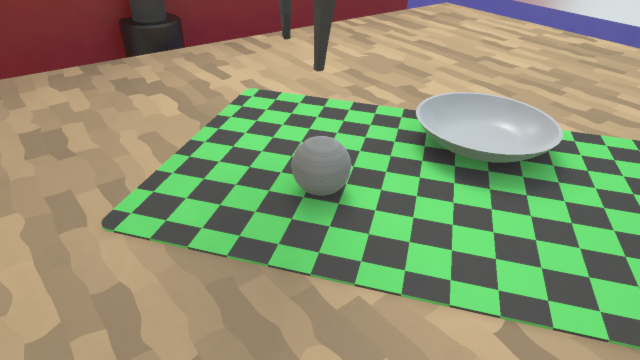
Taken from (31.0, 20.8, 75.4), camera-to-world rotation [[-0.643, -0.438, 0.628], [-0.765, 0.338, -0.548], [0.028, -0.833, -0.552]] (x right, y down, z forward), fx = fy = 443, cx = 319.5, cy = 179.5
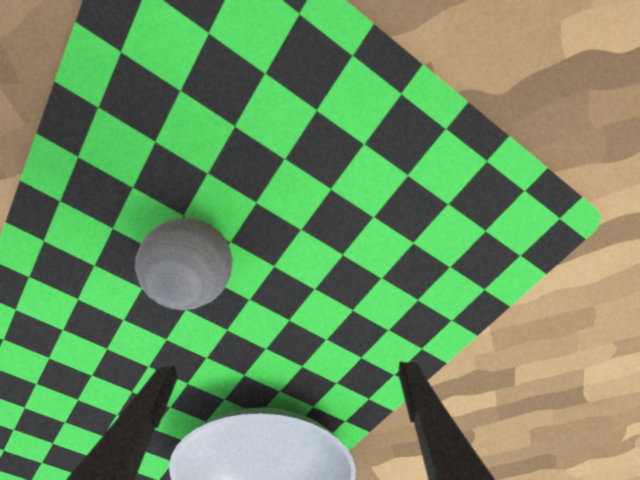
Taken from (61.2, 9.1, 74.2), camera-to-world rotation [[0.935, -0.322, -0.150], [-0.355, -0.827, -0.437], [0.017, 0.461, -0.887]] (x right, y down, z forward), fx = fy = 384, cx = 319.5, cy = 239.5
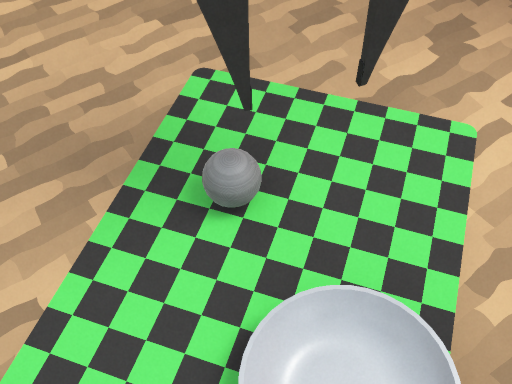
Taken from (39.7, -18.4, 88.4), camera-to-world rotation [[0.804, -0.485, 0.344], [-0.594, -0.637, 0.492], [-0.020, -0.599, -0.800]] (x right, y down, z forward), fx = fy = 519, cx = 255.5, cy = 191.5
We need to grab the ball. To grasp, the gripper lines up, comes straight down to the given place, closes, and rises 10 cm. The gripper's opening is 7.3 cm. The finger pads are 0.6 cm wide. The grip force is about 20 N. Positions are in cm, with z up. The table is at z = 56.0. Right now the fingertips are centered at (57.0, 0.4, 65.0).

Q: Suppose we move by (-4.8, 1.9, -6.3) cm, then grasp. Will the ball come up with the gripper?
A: Yes.

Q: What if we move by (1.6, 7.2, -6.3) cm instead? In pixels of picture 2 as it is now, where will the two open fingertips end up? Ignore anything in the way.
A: (168, 110) and (356, 107)

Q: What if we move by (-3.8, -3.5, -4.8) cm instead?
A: (176, 366) and (324, 363)

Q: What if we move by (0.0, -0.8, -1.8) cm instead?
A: (202, 350) and (395, 346)

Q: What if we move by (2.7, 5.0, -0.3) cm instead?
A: (173, 210) and (444, 206)

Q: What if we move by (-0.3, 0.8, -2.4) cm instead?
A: (178, 310) and (372, 306)

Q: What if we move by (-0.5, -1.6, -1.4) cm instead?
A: (199, 375) and (391, 371)

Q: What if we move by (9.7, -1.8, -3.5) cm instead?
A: (444, 266) and (628, 263)
